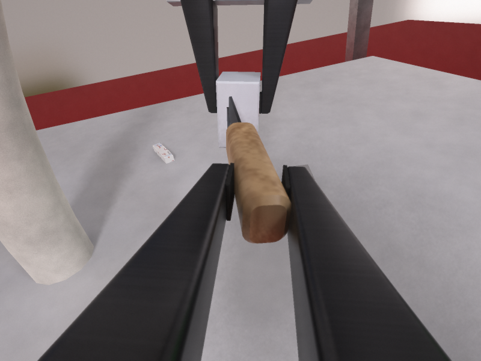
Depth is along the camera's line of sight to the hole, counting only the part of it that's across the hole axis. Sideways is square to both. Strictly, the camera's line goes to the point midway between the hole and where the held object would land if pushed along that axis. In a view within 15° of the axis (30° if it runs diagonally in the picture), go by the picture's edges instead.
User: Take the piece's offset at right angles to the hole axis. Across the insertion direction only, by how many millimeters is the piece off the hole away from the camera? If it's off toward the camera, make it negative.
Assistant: -12.3 mm
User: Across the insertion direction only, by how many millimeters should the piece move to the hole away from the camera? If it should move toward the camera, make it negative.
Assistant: +12.3 mm
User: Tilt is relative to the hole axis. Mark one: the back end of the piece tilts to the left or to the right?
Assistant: right
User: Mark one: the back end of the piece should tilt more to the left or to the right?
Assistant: left
